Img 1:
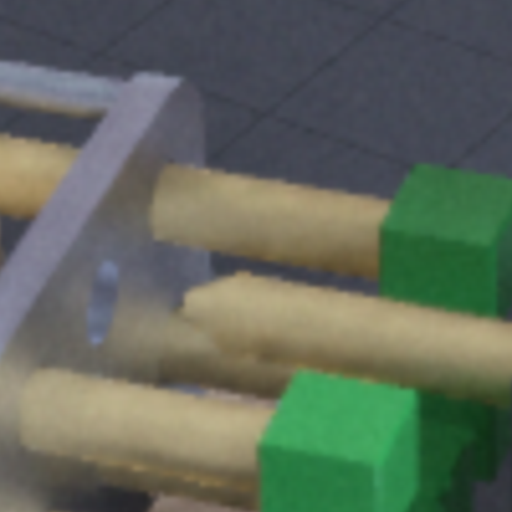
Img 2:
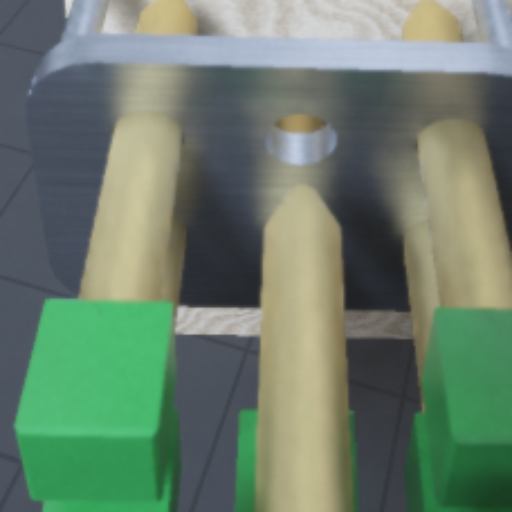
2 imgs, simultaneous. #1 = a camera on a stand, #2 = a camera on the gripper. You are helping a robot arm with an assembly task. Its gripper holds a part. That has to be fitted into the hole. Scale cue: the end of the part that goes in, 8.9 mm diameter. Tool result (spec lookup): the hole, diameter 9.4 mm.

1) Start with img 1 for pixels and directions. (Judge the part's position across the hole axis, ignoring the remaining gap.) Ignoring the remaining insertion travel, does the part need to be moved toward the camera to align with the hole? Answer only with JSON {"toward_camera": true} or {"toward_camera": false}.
{"toward_camera": false}

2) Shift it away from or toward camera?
Away

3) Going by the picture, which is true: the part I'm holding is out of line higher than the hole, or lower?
higher

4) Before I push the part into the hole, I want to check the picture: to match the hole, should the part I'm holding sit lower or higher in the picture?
lower

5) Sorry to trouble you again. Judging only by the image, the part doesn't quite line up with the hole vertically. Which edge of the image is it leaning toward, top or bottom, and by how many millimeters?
Top, 1.3 mm
